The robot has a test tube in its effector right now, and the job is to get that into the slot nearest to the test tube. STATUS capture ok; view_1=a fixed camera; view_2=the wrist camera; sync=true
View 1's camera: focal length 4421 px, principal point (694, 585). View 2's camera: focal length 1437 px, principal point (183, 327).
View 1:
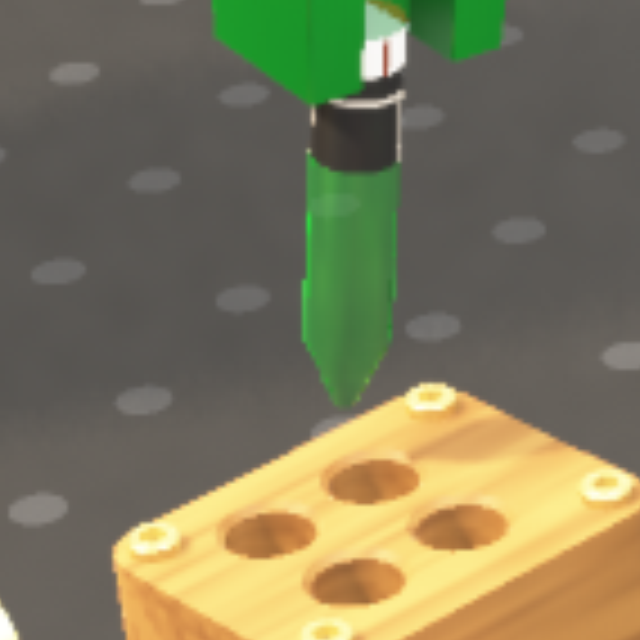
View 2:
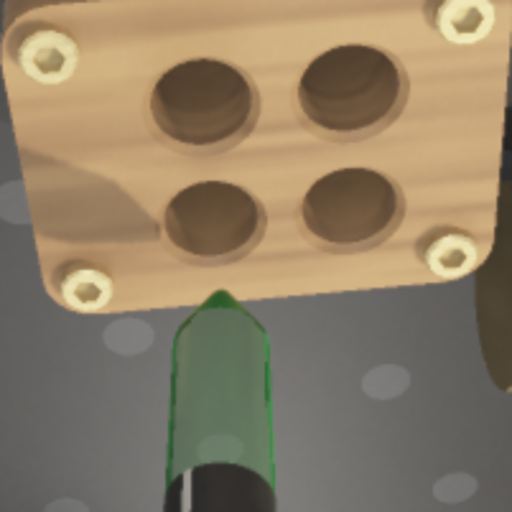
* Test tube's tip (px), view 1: (344, 402)
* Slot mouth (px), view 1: (373, 476)
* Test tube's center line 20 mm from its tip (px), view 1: (350, 267)
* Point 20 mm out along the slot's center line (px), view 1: (357, 339)
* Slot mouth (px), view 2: (211, 224)
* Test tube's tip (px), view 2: (221, 298)
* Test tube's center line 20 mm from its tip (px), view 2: (220, 401)
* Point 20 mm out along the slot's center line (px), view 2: (222, 334)
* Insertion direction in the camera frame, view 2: [-0.05, -0.67, 0.74]
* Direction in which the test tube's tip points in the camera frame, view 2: [0.03, -0.57, 0.82]
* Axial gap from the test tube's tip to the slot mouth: 9.6 mm
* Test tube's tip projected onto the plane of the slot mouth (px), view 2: (216, 248)
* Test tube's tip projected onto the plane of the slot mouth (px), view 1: (352, 467)
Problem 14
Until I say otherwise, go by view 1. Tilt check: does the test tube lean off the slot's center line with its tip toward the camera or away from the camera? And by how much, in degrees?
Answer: 4 degrees away
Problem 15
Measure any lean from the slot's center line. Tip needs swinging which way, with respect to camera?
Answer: Toward the camera.
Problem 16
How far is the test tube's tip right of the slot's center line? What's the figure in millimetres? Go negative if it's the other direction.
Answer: -2.6
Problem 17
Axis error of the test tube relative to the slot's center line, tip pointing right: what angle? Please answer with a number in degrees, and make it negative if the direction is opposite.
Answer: -8
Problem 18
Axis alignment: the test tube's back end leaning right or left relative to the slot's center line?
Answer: Right
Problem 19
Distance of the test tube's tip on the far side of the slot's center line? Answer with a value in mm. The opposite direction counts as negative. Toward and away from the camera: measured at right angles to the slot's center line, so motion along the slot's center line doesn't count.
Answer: 2.9
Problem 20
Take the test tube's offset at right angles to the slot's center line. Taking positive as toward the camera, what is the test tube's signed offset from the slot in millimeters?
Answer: -2.9 mm
